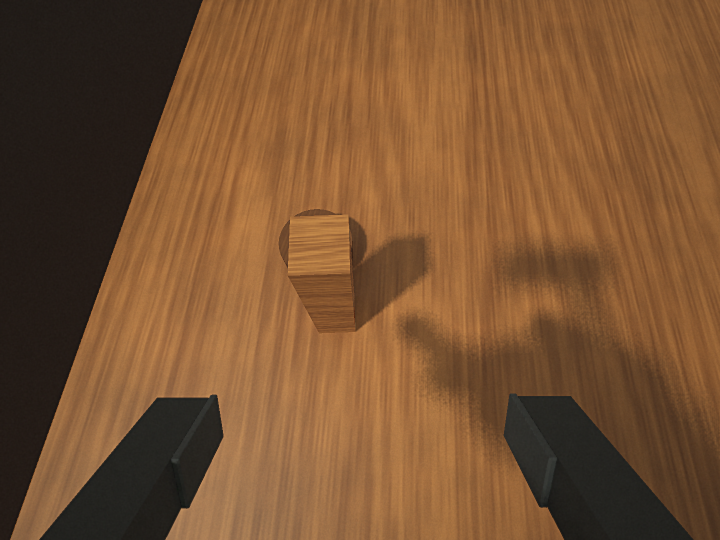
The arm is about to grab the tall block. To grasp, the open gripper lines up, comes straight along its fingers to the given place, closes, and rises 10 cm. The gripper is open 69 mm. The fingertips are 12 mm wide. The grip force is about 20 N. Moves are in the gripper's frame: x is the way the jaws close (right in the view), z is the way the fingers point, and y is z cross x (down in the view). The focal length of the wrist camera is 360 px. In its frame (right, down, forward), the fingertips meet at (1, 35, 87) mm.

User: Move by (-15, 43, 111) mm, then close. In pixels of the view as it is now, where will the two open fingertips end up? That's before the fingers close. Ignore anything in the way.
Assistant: (275, 342) and (396, 341)

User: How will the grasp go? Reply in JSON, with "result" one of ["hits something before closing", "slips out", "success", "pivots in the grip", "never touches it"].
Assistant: {"result": "never touches it"}

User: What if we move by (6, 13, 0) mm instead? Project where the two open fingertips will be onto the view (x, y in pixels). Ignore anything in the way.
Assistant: (252, 458) and (524, 457)

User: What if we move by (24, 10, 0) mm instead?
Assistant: (323, 446) and (599, 445)

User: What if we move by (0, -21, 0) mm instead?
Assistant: (209, 339) and (516, 337)

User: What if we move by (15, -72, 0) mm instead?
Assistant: (253, 83) and (638, 79)

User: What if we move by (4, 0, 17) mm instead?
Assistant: (257, 373) and (497, 372)
